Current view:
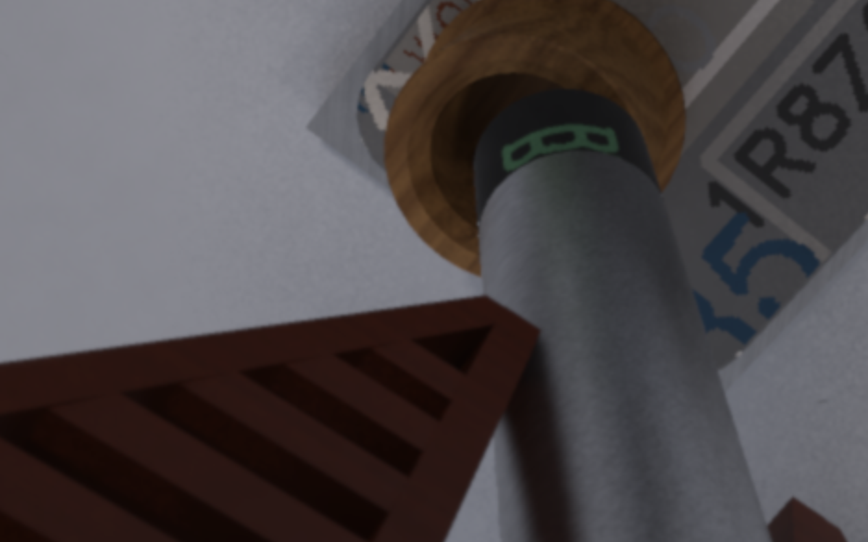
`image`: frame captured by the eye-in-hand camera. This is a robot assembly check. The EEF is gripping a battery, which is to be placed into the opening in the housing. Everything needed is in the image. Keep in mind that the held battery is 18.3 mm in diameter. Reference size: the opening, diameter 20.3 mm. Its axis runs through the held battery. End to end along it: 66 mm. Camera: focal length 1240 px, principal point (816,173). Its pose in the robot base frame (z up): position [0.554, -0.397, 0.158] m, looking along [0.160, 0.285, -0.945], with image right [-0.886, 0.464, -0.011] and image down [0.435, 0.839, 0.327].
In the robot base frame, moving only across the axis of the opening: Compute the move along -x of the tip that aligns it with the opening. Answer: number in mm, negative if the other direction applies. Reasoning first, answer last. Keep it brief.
Move right ≈ -6.4 mm, along [-0.89, 0.46, 0.00]
Move down in the image ≈ 1.9 mm, along [0.46, 0.89, 0.00]
x: -6.4 × -0.89 + 1.9 × 0.46 = 6.6 mm
Answer: -6.6
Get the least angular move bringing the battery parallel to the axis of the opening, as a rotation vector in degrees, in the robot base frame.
[18, 9, 0]
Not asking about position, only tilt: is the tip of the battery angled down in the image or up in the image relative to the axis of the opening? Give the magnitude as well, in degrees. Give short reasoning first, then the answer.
Tip at (562,163)
50 mm back along its center line: (626,494)
If it were straight, that would be at (414,395)
The difference has a component of 120.6 px down in the image
At about 12.28 px/mm, that's 120.6 / 12.28 = 9.8 mm
Its back end leans asin(9.8 / 50) = 11° that way, so its tip points up in the image
Answer: Up, 11°
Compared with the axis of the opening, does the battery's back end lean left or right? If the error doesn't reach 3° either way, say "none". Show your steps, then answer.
Tip at (562,163)
50 mm back along its center line: (626,494)
If it were straight, that would be at (414,395)
The difference has a component of 191.3 px right
At about 13.99 px/mm, that's 191.3 / 13.99 = 13.7 mm
Its back end leans asin(13.7 / 50) = 16° that way, so its tip points left
Answer: Right
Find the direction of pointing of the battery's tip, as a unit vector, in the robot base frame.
[0.15, -0.30, -0.94]
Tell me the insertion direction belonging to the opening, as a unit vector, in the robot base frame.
[0.00, 0.00, -1.00]
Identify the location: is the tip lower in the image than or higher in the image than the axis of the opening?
Higher
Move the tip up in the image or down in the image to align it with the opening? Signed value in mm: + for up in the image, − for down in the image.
-1.9
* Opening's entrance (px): (515,165)
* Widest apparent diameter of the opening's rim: 186 px
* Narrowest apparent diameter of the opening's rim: 167 px
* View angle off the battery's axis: 30°
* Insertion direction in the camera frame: [0.01, -0.33, 0.94]
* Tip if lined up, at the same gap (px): (504,180)
